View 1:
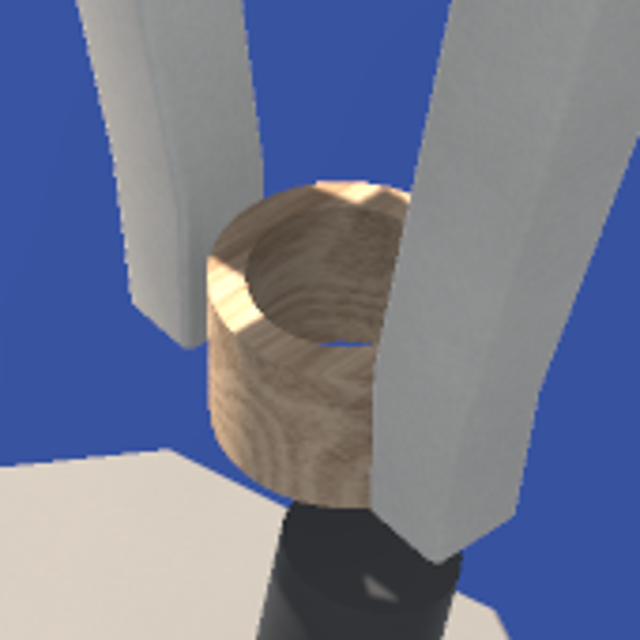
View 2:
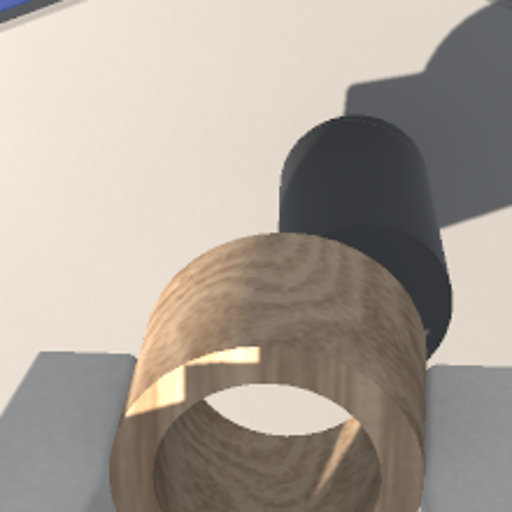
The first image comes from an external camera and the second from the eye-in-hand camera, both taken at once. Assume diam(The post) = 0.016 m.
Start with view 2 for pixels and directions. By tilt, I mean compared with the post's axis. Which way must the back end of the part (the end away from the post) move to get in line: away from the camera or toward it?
Toward it
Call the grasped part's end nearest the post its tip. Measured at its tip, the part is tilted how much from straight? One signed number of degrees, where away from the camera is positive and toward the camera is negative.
-8°
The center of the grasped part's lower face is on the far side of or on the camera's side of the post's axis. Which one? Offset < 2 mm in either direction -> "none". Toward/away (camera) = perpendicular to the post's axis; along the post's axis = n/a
none
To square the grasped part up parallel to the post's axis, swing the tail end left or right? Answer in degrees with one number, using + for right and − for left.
+5
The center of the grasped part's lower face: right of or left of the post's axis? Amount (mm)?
7 mm left
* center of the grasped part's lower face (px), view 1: (344,410)
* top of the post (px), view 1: (371,545)
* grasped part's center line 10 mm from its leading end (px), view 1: (345,330)
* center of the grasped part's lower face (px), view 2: (287,352)
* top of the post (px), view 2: (365,306)
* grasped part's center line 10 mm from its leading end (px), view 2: (275,425)
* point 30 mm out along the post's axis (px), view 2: (380,477)
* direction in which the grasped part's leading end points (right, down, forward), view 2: [-0.06, -0.38, 0.92]
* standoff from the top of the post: 10 mm
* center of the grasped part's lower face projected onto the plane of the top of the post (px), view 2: (288,300)
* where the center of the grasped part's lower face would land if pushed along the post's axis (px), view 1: (324,492)
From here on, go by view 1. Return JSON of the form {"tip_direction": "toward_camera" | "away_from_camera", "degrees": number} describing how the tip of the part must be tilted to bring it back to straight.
{"tip_direction": "toward_camera", "degrees": 4}
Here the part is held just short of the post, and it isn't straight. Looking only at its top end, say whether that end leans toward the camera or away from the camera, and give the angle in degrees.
Toward the camera, 4°
